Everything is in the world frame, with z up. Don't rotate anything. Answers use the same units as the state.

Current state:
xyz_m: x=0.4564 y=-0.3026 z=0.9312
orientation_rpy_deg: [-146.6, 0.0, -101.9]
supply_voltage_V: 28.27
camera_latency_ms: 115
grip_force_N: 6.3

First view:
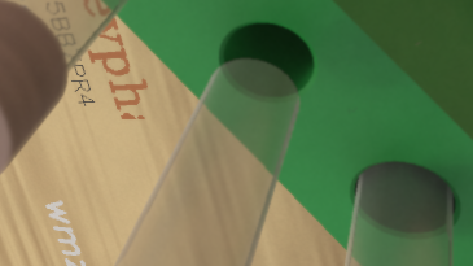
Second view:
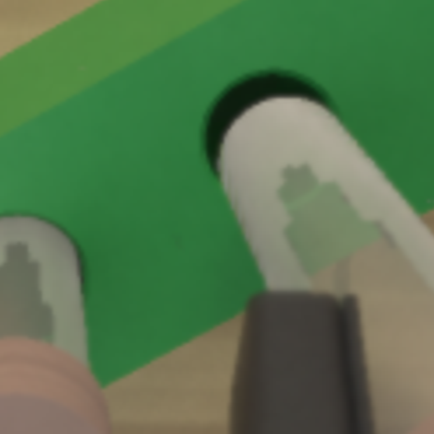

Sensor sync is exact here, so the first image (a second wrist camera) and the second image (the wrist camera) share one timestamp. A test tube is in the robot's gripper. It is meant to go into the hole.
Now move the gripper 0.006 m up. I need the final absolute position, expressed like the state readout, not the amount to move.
x=0.4564 y=-0.3026 z=0.9372
